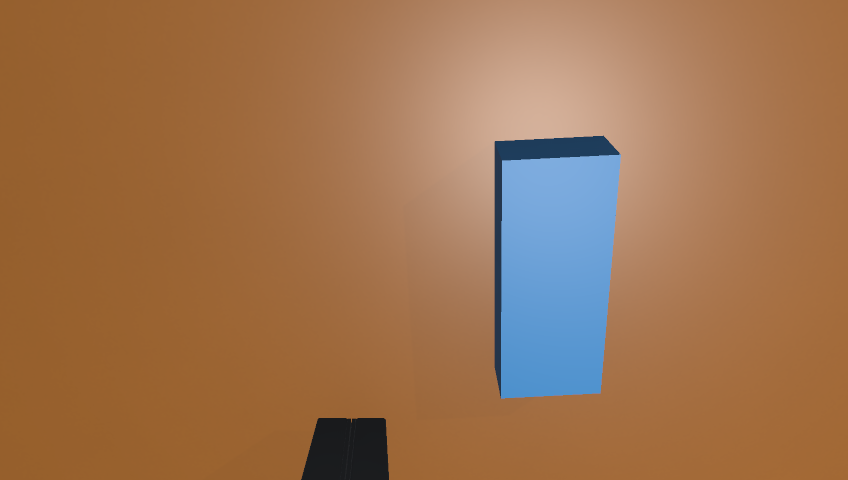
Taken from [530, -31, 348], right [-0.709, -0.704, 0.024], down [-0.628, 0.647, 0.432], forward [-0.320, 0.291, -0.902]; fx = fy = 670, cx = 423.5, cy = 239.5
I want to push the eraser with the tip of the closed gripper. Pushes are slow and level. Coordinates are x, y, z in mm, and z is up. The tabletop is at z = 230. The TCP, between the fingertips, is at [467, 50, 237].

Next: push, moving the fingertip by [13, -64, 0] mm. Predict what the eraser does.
It slides, and turns clockwise by about 15° (seen from above).
